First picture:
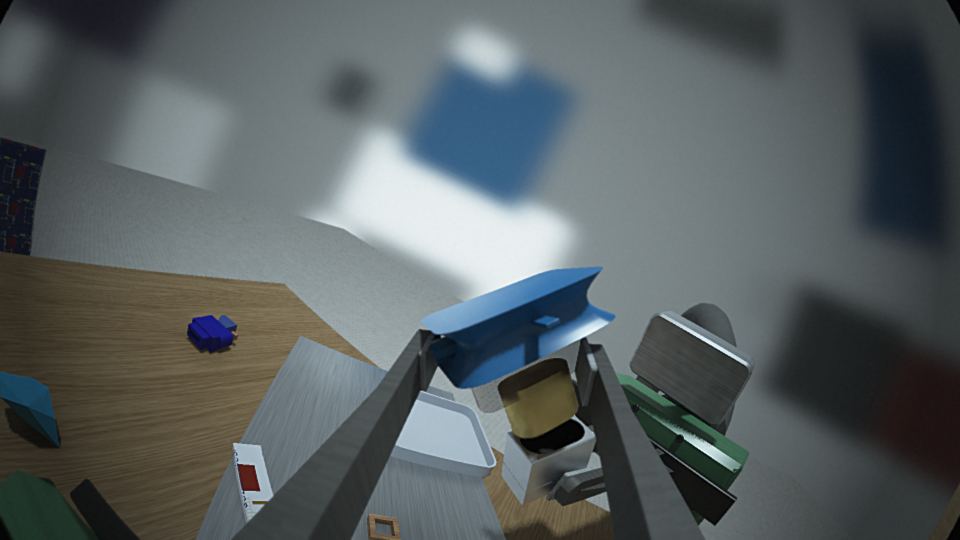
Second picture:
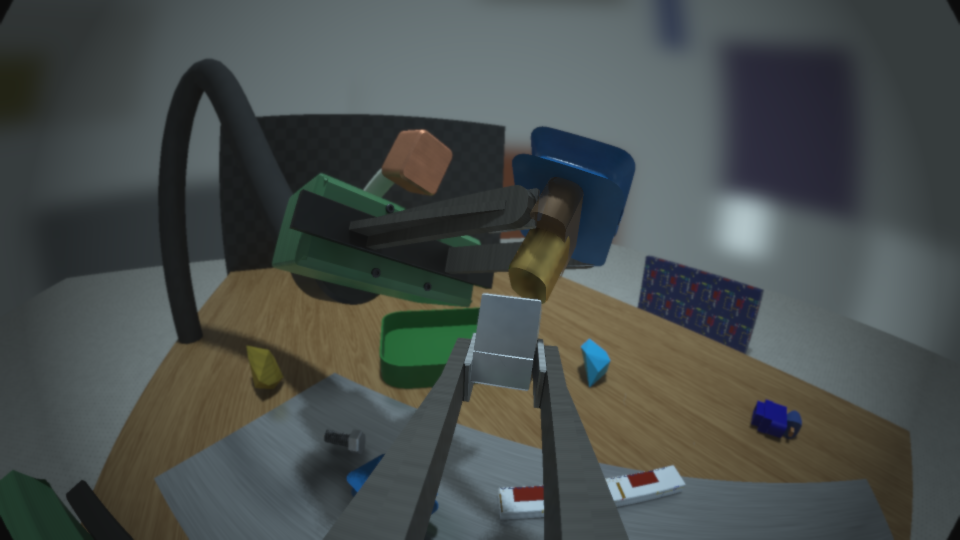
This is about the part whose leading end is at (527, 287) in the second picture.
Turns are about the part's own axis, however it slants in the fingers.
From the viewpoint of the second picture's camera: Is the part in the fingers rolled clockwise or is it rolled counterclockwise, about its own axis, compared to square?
clockwise

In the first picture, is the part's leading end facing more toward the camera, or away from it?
away

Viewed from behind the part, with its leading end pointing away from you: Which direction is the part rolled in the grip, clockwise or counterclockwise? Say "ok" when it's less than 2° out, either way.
counterclockwise
